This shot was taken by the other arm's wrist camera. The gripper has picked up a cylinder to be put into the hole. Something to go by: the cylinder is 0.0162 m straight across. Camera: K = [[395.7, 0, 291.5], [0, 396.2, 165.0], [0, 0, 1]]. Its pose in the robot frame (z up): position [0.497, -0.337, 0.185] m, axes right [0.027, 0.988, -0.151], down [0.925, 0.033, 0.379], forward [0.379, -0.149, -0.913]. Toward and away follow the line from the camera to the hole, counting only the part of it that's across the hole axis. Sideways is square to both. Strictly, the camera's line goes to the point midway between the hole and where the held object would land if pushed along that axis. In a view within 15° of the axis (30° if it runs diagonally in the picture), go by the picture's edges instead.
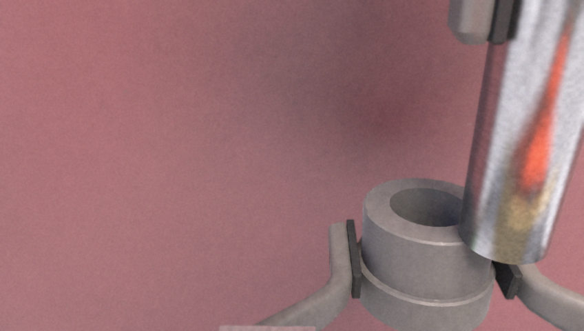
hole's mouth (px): [428, 205]
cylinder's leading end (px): [502, 235]
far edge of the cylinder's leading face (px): [503, 212]
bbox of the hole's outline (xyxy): [389, 188, 469, 226]
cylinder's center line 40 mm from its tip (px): [553, 21]
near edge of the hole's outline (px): [422, 225]
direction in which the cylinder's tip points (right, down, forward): [0.07, 0.87, 0.49]
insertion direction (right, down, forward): [0.03, 0.91, 0.41]
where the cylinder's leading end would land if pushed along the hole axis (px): [501, 239]

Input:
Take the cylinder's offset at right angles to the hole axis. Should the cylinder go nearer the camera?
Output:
No

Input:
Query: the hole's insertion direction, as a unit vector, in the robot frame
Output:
[1.00, 0.00, -0.04]

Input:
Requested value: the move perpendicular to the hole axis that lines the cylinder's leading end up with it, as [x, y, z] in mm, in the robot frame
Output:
[-0.5, -12.0, -11.9]

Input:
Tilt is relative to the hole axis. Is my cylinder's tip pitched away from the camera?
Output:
Yes.

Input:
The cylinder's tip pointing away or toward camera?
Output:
away

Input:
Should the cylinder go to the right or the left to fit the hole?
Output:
It should go to the left.

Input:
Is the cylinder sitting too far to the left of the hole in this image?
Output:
No

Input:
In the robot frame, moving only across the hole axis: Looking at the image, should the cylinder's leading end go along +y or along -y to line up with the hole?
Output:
-y

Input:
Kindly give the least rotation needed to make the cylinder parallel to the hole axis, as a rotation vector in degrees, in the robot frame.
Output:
[0, -5, -2]
